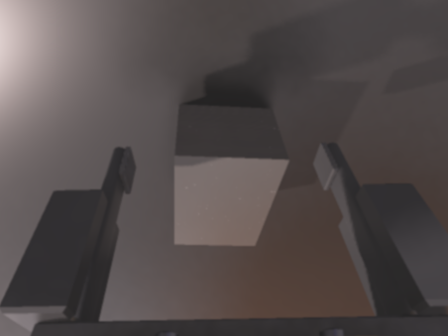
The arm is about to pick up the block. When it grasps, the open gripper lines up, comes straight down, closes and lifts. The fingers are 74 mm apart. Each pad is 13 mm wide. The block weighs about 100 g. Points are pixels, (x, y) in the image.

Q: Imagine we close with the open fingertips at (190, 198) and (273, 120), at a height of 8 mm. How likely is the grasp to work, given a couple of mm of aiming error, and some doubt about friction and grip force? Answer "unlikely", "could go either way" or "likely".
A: unlikely
